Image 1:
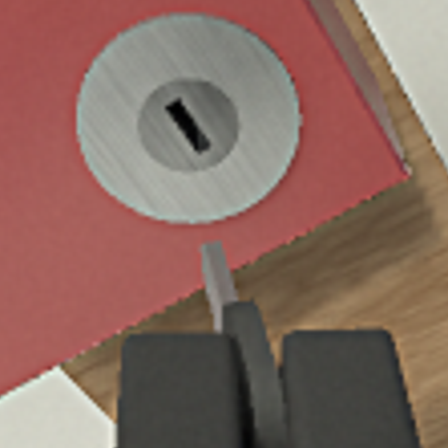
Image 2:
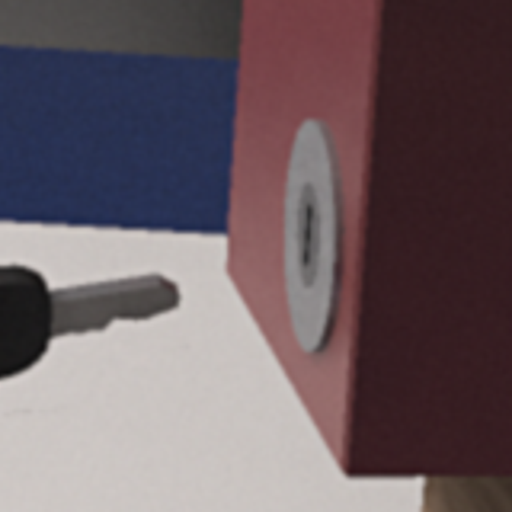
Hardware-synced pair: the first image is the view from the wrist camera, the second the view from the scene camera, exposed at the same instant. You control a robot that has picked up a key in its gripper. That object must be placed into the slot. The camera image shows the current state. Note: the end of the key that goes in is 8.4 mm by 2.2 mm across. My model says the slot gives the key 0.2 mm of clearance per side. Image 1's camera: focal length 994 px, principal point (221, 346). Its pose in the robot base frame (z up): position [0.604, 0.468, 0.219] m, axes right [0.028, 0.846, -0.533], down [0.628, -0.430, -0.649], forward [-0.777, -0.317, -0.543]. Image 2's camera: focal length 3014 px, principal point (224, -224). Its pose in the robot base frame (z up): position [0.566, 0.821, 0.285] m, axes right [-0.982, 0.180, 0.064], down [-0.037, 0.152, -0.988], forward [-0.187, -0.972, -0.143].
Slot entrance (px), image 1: (188, 126)
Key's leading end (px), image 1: (208, 253)
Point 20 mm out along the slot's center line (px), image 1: (188, 200)
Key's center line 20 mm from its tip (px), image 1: (236, 354)
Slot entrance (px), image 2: (308, 235)
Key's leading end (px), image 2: (177, 295)
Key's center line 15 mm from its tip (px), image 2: (71, 312)
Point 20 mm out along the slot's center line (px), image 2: (164, 233)
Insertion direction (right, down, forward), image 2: [0.98, 0.04, 0.19]
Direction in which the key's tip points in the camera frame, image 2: [0.96, -0.11, 0.26]
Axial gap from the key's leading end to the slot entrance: 16.9 mm
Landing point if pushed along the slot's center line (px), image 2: (298, 296)
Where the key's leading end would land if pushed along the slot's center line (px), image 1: (206, 189)
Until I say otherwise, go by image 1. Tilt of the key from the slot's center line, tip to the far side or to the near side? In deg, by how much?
4° to the near side
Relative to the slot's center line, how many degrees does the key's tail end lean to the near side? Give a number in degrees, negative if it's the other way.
-4
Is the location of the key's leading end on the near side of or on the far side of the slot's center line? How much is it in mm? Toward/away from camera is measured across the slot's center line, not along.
10.0 mm to the far side
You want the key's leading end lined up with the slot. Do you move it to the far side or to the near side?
Near side
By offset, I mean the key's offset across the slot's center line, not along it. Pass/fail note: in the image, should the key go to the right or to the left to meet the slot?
To the left
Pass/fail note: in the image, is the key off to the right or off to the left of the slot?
Off to the right
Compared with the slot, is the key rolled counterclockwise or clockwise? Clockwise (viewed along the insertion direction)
Clockwise
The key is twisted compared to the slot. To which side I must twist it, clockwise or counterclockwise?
Counterclockwise
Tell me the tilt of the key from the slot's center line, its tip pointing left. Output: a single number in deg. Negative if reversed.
9
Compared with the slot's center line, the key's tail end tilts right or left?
Right
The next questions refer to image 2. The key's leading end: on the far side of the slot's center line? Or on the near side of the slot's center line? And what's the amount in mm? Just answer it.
6.1 mm to the far side
